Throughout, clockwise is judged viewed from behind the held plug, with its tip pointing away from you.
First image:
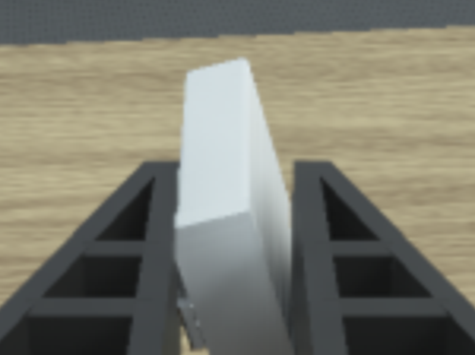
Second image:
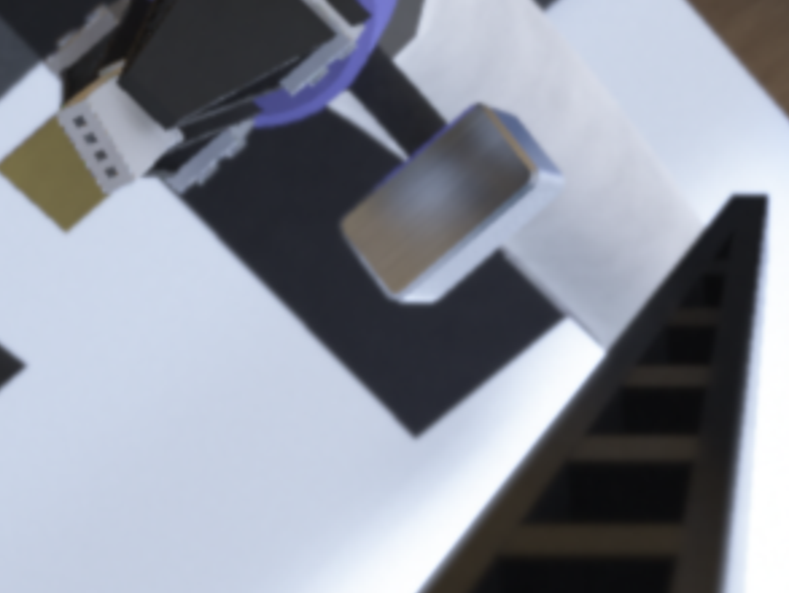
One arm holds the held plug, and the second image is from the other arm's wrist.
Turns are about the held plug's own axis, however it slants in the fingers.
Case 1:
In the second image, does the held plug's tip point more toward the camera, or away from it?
toward
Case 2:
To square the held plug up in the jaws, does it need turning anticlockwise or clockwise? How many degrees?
clockwise, 15 degrees
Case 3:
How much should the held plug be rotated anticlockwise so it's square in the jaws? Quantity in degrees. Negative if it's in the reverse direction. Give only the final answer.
-15
